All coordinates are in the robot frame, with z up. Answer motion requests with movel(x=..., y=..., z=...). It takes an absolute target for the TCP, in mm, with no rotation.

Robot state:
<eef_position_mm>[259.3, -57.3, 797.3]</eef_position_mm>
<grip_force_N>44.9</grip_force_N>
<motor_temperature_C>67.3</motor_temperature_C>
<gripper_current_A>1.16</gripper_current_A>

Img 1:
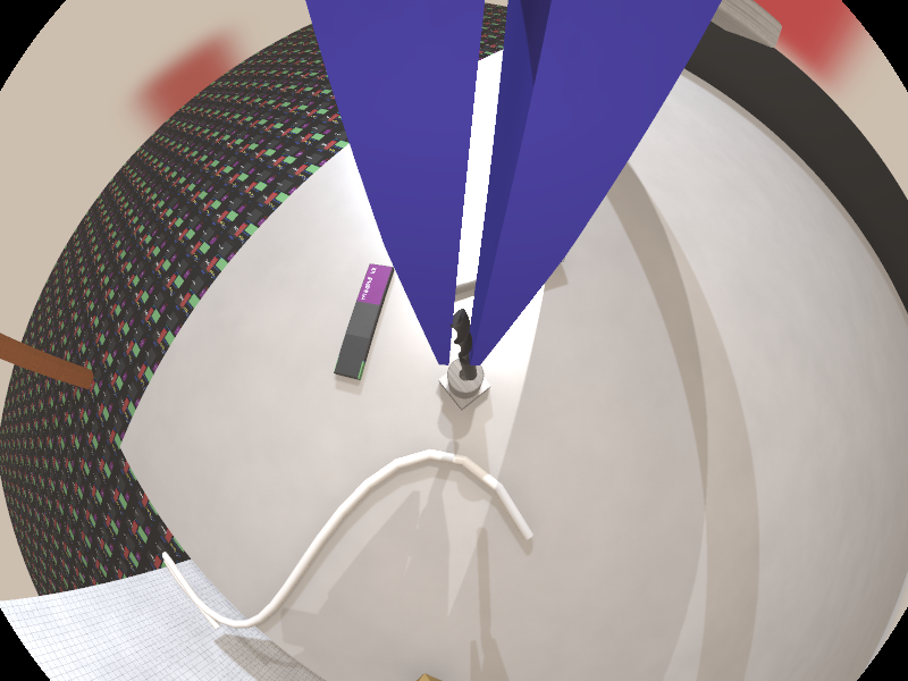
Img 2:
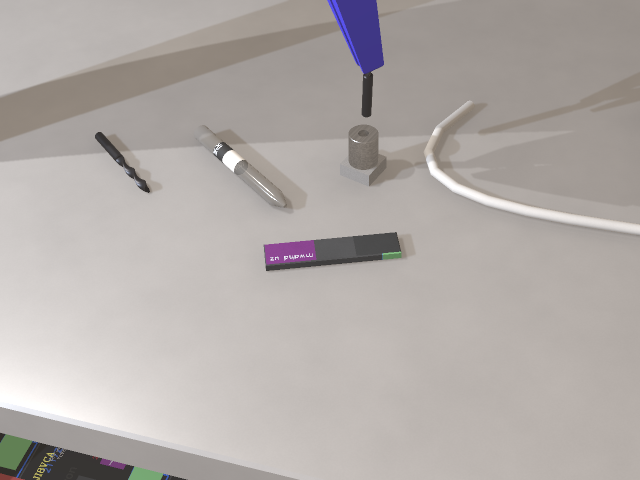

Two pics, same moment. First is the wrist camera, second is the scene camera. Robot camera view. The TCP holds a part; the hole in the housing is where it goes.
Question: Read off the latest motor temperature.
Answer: 67.3 C
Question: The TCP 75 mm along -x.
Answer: movel(x=184.3, y=-57.3, z=797.3)
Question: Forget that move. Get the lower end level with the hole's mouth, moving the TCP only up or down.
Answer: movel(x=259.3, y=-57.3, z=785.4)
